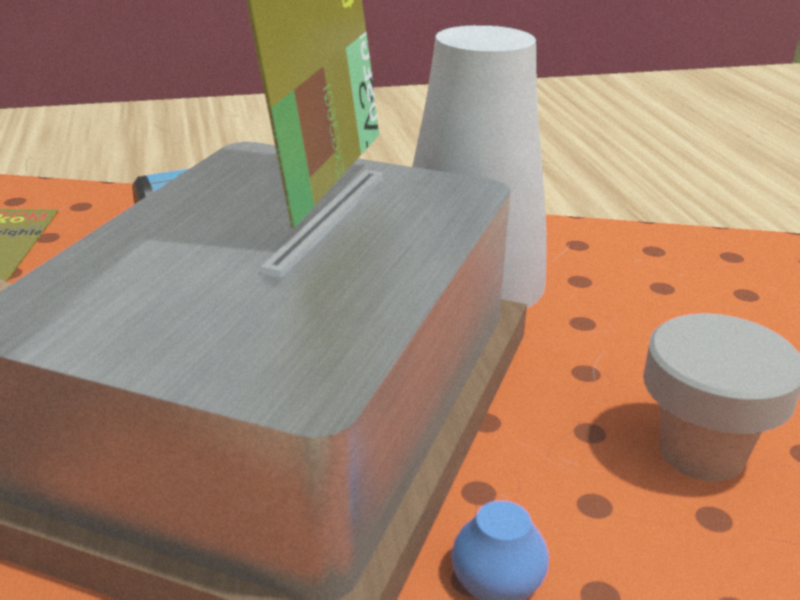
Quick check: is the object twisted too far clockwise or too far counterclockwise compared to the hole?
counterclockwise
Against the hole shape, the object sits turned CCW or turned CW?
CCW
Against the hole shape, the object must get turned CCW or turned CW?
CW
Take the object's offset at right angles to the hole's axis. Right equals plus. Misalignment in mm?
3 mm
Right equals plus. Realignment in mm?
-3 mm
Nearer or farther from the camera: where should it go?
nearer
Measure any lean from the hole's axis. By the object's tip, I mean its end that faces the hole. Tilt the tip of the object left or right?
Left
